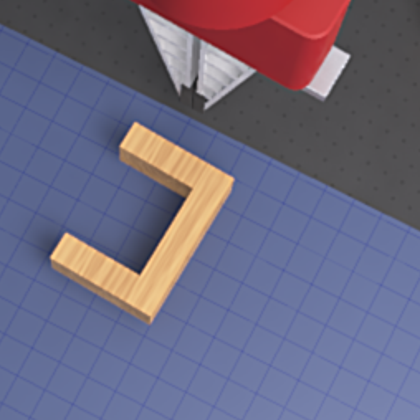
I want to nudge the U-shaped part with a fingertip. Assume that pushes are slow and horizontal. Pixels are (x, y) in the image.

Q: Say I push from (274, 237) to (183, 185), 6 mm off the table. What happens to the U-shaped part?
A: It slides, and turns counterclockwise by about 30° (seen from above).
